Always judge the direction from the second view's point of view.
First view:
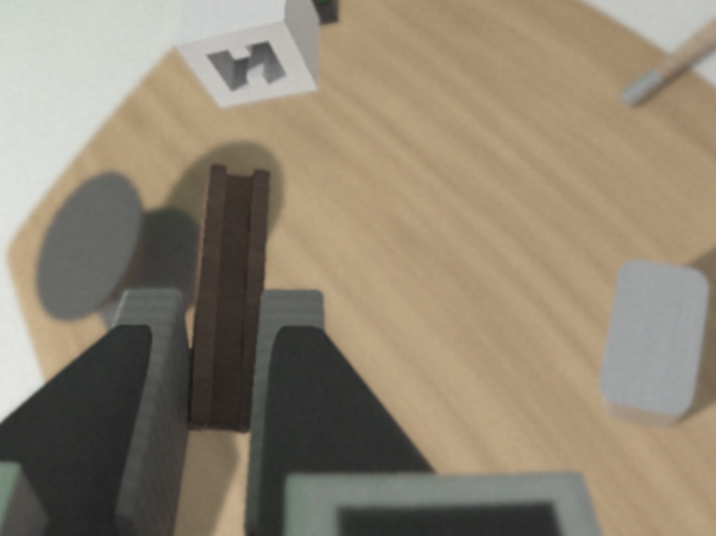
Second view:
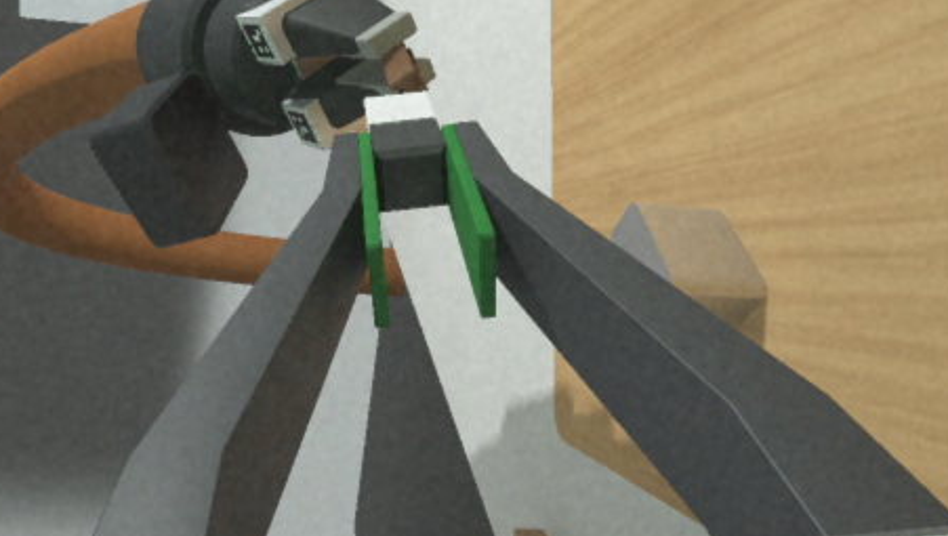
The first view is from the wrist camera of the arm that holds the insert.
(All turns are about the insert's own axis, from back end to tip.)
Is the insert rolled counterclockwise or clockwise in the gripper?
Counterclockwise
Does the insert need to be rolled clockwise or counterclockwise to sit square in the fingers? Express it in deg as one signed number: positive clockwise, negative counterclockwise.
+14
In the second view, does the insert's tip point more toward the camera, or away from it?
Toward
